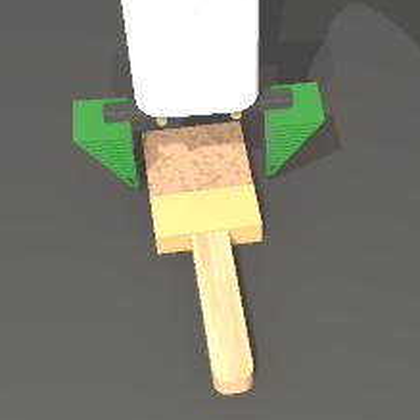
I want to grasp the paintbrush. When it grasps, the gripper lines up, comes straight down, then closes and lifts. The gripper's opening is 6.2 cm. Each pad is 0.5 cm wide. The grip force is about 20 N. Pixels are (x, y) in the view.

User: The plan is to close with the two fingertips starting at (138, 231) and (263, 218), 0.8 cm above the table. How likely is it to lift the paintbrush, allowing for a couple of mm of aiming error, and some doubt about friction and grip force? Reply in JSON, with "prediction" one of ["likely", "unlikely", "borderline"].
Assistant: {"prediction": "likely"}
